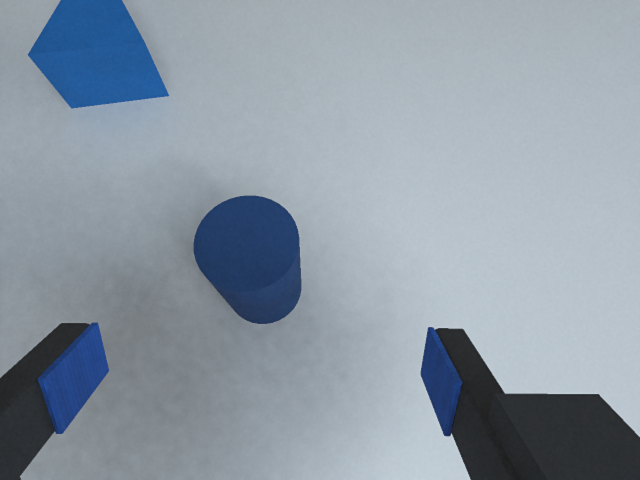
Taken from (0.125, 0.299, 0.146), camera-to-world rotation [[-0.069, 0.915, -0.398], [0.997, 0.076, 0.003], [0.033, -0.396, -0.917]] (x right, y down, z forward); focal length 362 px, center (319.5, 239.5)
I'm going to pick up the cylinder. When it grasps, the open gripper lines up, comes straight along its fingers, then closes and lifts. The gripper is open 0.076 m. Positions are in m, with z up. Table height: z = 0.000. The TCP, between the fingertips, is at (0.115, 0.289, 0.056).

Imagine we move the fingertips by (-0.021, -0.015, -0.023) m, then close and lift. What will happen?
It's held firmly, and lifts cleanly.

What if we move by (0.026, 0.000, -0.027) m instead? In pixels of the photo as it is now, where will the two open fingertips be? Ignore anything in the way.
(125, 456) and (399, 457)

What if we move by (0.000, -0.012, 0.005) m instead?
(37, 339) and (375, 344)
